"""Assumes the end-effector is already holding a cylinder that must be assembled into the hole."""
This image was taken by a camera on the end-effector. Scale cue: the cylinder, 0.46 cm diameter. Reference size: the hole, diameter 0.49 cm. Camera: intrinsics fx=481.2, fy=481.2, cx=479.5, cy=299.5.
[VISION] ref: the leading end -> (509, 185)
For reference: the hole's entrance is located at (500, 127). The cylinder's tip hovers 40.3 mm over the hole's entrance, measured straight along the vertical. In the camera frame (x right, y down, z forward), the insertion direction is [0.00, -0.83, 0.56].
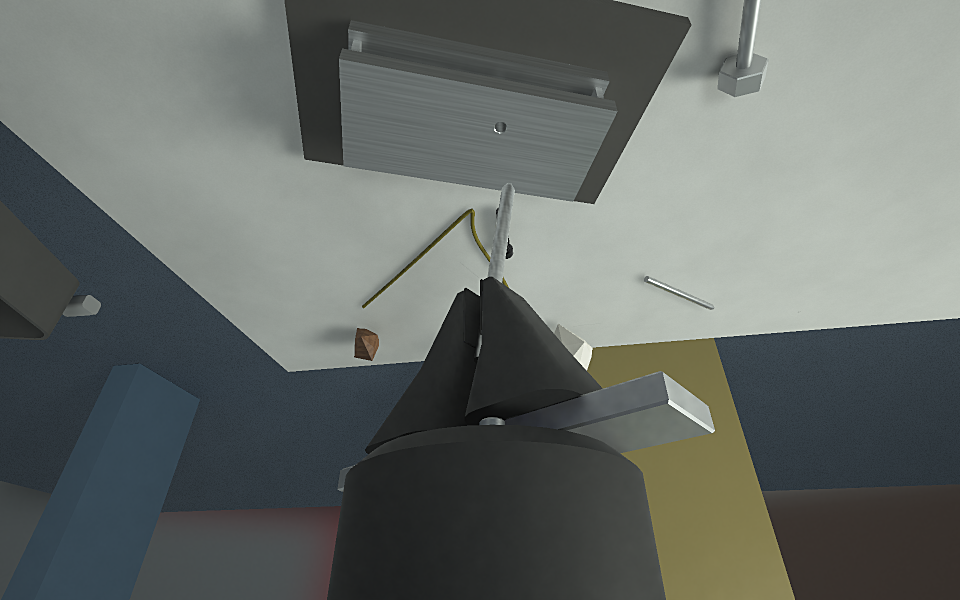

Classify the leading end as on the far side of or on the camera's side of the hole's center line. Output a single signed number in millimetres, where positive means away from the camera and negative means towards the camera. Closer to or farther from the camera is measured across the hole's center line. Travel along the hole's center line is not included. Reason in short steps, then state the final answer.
Leading end at (509, 185), hole at (500, 127)
Gap along the axis ≈ 40.3 mm
Pushed straight in, it lands at (505, 114)
Its miss has a component of 12.4 px towards the camera
Scale that way ≈ 2.16 px/mm
Offset = 12.4 / 2.16 = 5.7 mm
Answer: -5.7
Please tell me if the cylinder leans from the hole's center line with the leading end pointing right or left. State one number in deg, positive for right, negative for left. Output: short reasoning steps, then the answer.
Leading end at (509, 185)
30 mm back along its center line: (499, 247)
If it were straight, that would be at (511, 250)
The difference has a component of 12.2 px left
At about 3.19 px/mm, that's 12.2 / 3.19 = 3.8 mm
Its back end leans asin(3.8 / 30) = 7° that way, so its leading end points right
Answer: 7
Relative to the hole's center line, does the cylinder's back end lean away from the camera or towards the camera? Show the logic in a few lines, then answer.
If it were straight, the cylinder would be seen about 42° from end-on
It's seen about 40° from end-on
Its back end leans 42 - 40 = 2° towards the camera, so its leading end points away from the camera
Answer: Towards
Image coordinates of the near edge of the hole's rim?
(500, 122)
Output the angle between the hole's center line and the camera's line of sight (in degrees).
36°
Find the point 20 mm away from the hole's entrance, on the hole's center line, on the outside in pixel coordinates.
(501, 160)
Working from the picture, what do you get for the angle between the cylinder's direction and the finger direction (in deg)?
8°
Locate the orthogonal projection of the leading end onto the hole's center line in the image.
(502, 197)
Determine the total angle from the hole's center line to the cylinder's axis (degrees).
8°
